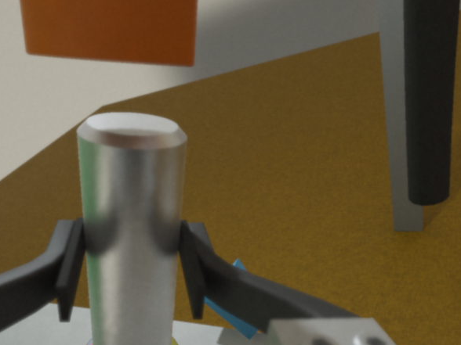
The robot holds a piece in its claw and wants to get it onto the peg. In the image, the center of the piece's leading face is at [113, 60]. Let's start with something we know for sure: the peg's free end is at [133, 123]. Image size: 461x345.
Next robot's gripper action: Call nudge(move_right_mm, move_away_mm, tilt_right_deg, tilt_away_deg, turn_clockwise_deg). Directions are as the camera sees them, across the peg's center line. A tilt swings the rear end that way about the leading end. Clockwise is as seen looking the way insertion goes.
nudge(3.7, 4.0, 1, -5, 0)
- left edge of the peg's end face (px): [86, 120]
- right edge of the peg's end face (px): [177, 125]
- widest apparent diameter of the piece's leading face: 168 px
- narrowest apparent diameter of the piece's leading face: 4 px
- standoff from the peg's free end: 12 mm
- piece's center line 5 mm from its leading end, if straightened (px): [112, 28]
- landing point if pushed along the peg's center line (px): [114, 127]
